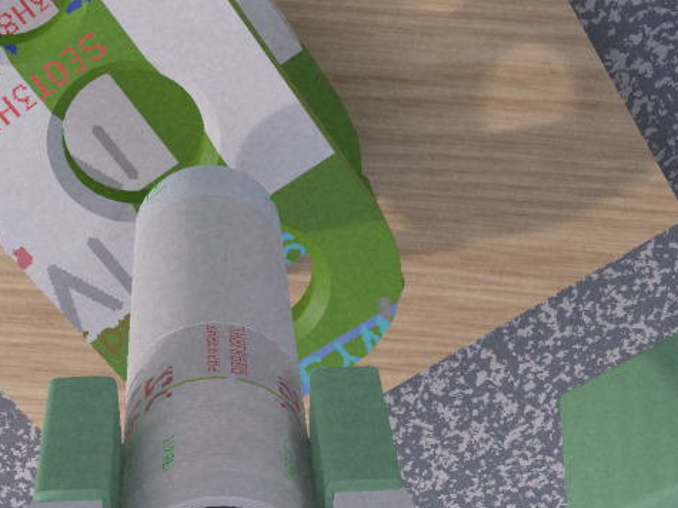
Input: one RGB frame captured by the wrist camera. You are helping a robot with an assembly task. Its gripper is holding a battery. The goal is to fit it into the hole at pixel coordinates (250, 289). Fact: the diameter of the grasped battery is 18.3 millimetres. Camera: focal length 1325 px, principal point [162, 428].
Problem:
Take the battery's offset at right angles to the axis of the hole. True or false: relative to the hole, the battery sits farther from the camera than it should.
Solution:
False

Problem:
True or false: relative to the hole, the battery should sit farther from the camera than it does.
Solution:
True

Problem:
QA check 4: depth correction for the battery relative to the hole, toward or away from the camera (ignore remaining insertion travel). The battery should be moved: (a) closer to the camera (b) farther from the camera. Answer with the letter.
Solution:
b

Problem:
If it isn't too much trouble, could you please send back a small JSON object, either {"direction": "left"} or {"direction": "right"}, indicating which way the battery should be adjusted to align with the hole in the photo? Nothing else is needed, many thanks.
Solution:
{"direction": "right"}

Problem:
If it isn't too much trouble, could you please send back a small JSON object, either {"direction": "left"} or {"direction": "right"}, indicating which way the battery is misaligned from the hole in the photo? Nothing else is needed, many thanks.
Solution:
{"direction": "left"}

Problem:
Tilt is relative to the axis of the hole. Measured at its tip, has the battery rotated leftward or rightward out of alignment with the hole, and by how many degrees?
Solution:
Rightward, 2.1°

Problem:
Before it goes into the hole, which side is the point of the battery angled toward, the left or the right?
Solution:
It's angled toward the right.

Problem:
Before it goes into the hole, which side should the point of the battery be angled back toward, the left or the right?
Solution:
It should be angled back toward the left.
